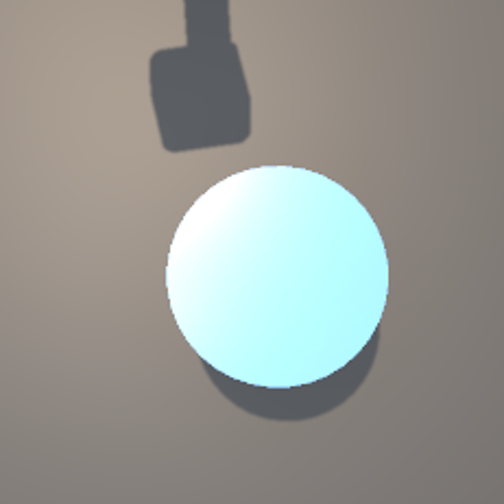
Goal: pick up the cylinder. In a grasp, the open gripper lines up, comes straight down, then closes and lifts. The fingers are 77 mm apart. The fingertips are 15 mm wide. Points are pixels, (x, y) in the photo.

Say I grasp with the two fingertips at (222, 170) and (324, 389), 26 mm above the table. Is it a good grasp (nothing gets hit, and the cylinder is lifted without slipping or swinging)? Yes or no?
Yes
